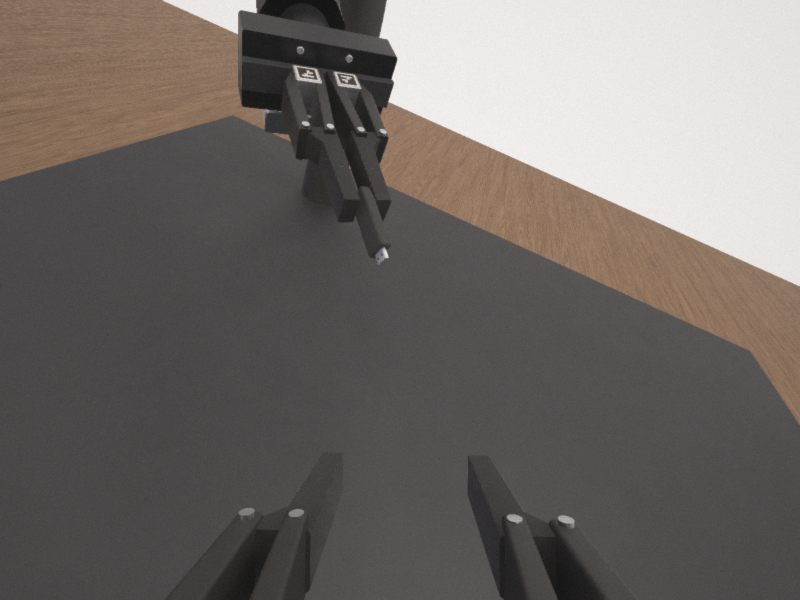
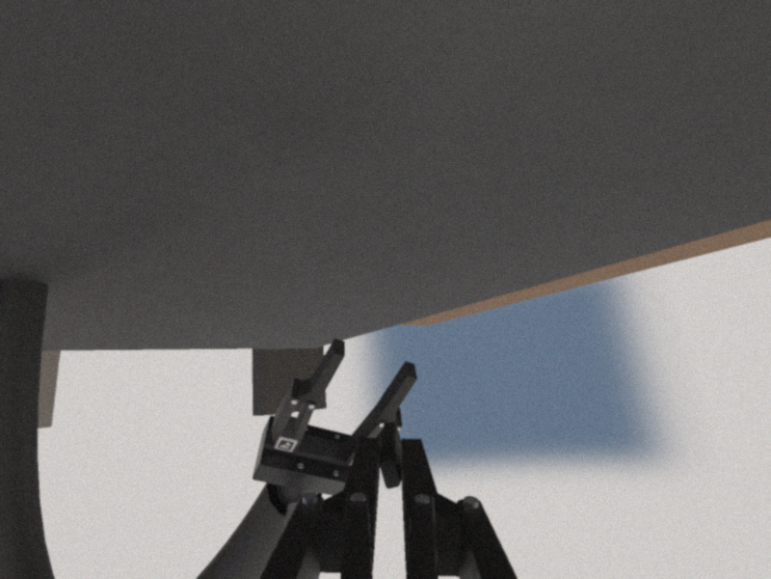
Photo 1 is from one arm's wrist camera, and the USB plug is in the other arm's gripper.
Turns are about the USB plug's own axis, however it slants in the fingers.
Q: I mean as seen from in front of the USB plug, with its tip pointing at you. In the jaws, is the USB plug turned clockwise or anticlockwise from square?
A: Clockwise

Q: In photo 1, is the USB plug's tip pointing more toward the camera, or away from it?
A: Toward
